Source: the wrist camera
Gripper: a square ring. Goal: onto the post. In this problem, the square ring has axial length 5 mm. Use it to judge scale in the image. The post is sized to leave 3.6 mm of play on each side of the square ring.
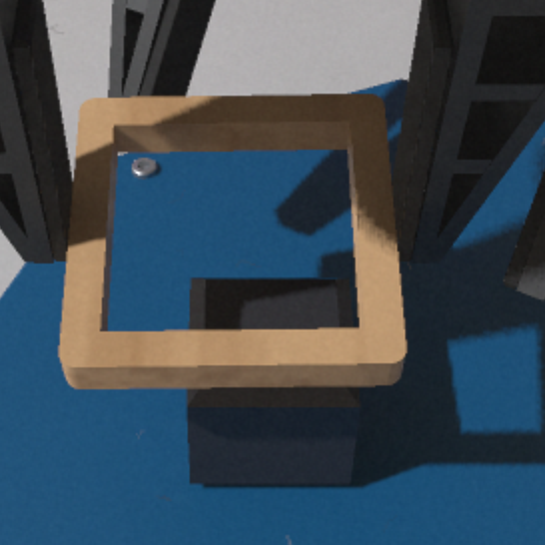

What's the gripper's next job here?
Tilt the square ring's top 10° further from the camera, pivoting on its lower end. Shift the square ring 5 mm to the right. Then guide it straight on.
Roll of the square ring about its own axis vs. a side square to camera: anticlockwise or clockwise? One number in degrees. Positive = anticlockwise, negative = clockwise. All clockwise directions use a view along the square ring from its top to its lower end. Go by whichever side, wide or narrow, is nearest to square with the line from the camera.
-2
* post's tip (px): (271, 329)
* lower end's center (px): (232, 247)
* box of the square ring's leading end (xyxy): [64, 121, 402, 390]
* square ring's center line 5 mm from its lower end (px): (231, 222)
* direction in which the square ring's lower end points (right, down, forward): [0.02, 0.53, 0.84]
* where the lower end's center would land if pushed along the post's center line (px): (232, 324)
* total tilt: 10°
